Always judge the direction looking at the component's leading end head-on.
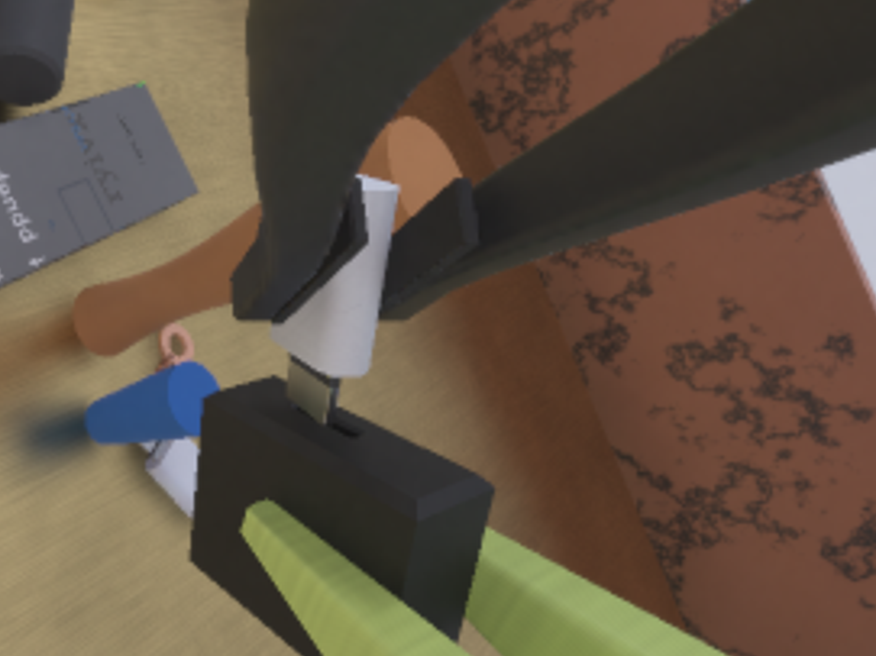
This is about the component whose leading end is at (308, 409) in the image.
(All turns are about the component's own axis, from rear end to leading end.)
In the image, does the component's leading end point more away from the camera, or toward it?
Away
